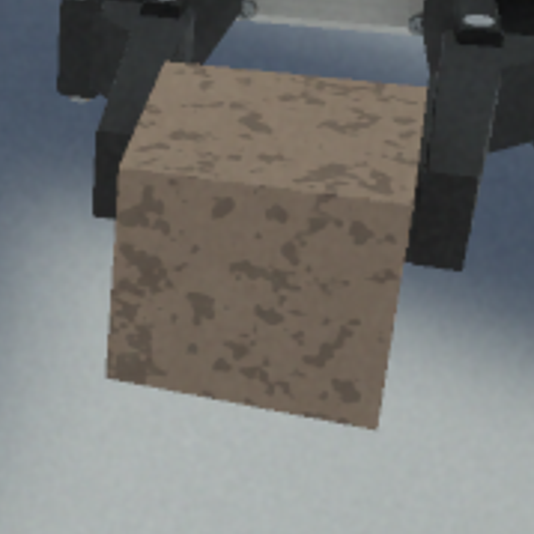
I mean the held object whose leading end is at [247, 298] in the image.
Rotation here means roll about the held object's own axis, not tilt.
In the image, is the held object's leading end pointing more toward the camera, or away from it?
toward
